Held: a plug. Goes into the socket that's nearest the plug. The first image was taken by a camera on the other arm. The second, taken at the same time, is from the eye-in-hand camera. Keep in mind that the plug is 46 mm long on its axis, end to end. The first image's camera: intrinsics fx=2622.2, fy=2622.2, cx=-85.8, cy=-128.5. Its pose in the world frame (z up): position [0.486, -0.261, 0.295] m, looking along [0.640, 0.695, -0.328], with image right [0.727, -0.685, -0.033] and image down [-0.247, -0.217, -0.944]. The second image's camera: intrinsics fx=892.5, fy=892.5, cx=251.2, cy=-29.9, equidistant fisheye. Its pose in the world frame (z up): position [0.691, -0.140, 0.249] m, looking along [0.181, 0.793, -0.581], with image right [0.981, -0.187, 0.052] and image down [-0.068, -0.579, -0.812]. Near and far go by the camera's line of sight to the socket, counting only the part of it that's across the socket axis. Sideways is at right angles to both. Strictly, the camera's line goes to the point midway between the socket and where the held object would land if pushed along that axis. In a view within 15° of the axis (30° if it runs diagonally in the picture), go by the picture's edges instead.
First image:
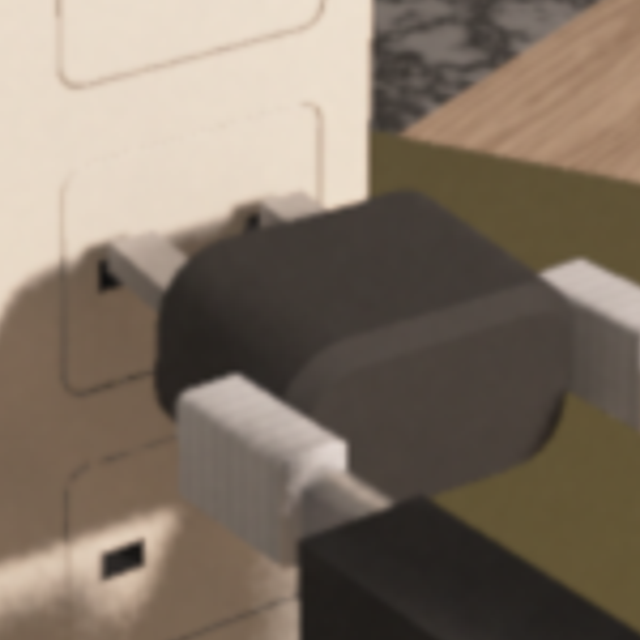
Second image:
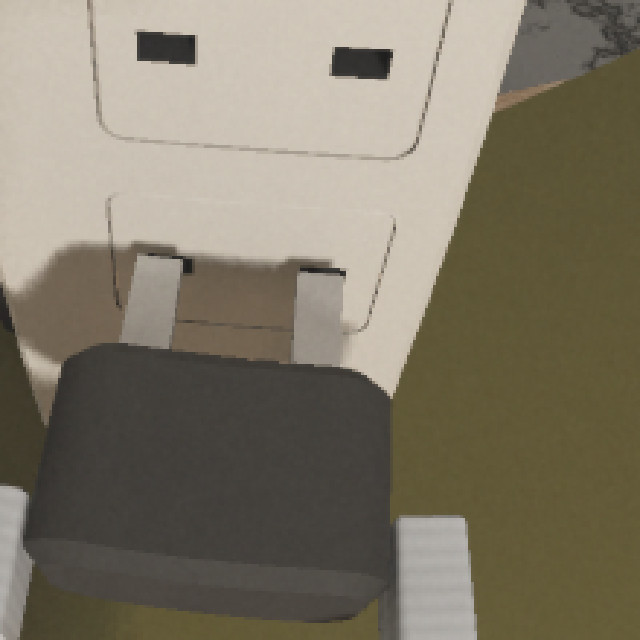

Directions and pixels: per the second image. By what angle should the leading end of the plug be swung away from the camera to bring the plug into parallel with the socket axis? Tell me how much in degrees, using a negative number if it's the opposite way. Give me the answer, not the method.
4.0
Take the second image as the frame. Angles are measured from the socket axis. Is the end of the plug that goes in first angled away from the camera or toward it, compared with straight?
toward
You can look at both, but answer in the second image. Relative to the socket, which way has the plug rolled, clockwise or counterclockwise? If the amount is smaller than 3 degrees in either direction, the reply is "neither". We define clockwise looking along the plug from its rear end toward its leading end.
neither
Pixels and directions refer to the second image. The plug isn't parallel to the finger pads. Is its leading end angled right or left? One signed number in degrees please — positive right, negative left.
2.3
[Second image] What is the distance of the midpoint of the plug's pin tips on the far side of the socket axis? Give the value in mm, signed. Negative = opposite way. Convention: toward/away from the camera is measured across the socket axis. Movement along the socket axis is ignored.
-4.6
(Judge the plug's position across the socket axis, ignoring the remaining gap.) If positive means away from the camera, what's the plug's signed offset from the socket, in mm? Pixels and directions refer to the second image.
-4.6 mm
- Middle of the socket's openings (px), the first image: (194, 248)
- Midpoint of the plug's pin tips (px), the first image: (204, 227)
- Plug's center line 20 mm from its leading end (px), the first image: (299, 305)
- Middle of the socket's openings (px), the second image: (246, 270)
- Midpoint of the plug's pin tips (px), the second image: (239, 271)
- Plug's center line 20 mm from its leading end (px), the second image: (224, 402)
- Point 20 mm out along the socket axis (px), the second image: (236, 391)
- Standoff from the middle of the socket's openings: 3.4 mm
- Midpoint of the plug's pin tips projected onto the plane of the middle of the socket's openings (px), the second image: (241, 252)
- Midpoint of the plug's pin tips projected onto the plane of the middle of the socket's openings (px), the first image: (188, 217)
